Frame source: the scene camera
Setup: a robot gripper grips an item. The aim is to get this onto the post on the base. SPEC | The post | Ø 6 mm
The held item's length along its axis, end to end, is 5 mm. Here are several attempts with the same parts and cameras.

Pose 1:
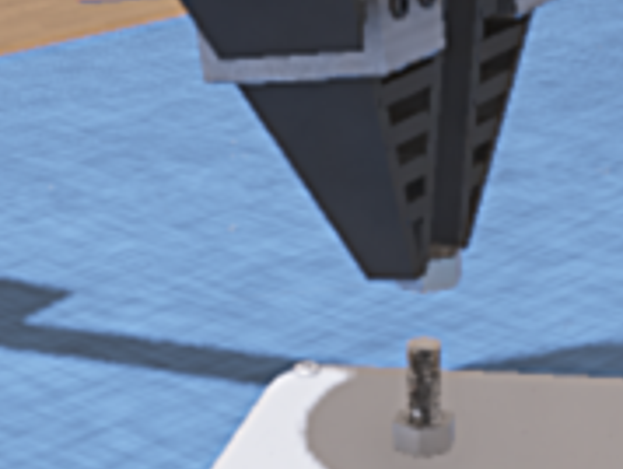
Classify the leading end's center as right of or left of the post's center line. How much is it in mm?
1 mm right
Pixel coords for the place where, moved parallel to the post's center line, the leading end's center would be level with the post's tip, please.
x=429, y=348

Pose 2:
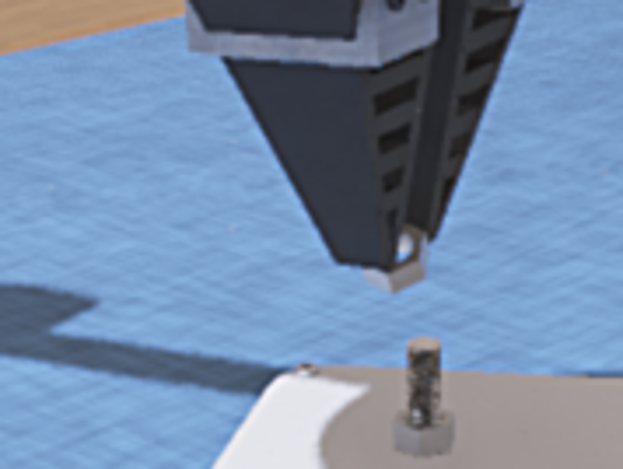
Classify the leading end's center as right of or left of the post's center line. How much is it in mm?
4 mm left
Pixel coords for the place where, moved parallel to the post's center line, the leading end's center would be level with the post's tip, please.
x=399, y=357

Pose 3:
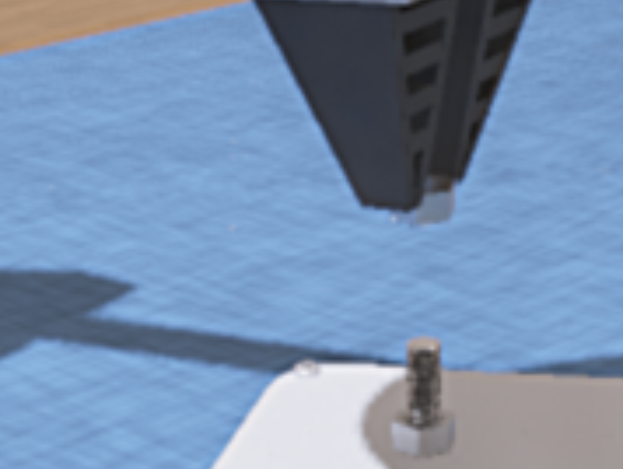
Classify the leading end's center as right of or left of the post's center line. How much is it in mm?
0 mm
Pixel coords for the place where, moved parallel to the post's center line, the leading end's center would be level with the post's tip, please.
x=423, y=342

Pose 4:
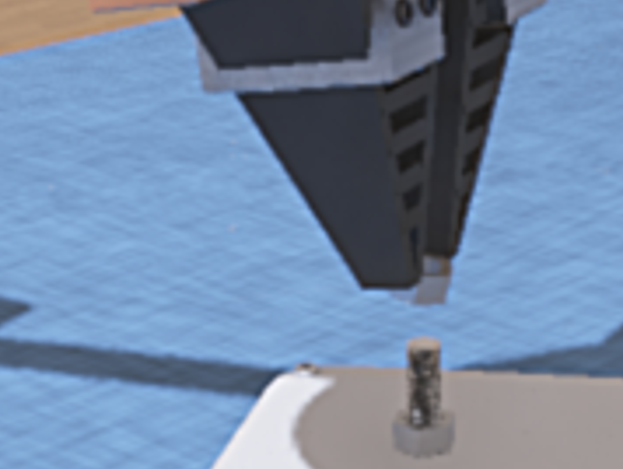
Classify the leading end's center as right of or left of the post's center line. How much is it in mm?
1 mm left
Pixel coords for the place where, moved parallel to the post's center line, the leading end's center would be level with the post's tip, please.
x=418, y=349

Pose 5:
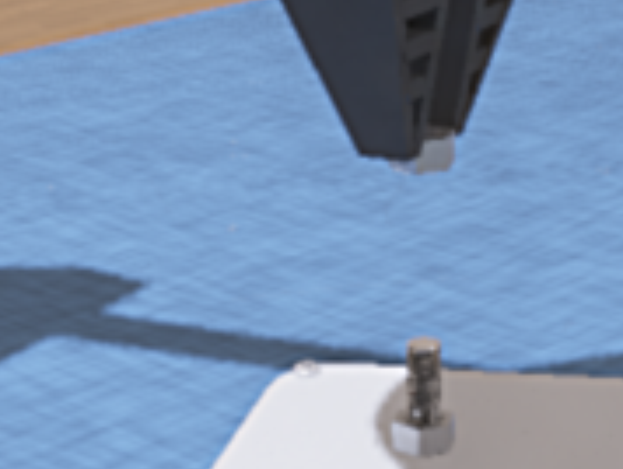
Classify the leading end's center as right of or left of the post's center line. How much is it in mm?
0 mm
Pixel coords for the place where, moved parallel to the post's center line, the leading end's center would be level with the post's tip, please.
x=423, y=342

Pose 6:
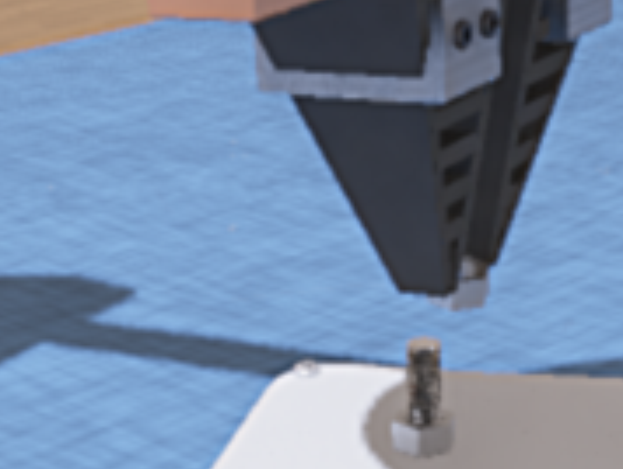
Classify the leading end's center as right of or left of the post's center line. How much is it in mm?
5 mm right
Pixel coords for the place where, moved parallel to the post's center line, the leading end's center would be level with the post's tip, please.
x=457, y=342

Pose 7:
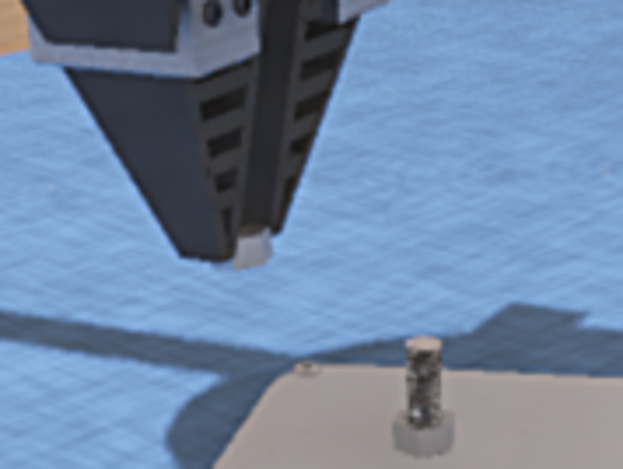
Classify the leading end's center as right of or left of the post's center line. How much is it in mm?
30 mm left
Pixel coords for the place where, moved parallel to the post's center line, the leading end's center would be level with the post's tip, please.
x=246, y=320

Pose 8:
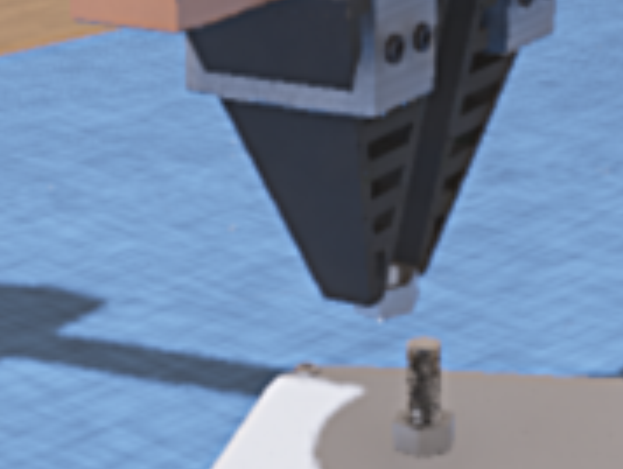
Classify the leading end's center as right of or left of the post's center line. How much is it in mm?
6 mm left
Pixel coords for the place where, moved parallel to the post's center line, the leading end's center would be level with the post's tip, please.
x=387, y=355
